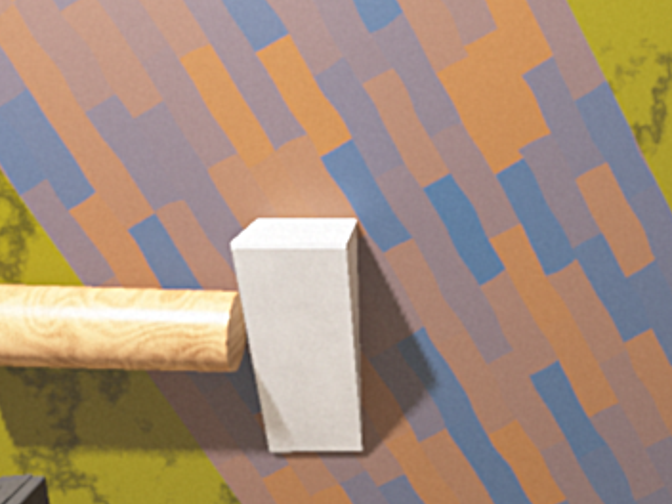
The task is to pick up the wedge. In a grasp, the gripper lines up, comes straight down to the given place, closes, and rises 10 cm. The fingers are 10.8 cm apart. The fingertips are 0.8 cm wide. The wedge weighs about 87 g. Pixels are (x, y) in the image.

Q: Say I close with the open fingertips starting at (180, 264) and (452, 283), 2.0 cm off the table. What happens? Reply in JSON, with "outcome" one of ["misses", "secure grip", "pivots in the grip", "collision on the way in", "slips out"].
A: {"outcome": "secure grip"}
